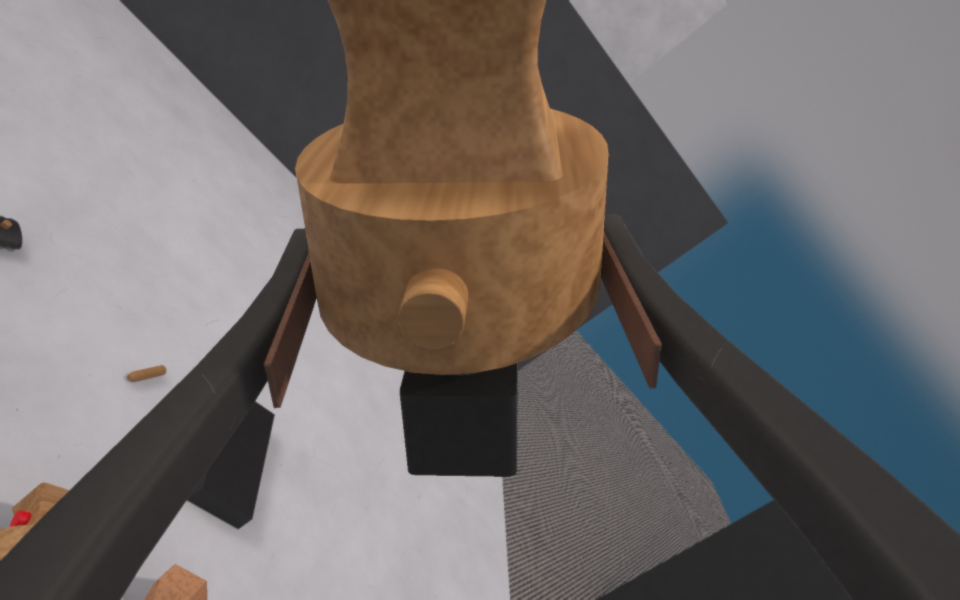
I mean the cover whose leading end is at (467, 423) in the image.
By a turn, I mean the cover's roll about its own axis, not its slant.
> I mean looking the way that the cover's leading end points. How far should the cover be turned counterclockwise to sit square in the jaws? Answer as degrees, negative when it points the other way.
6
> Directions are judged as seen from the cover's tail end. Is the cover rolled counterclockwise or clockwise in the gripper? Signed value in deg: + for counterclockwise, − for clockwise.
-6
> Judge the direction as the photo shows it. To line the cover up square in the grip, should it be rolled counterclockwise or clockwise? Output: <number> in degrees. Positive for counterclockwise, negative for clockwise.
6
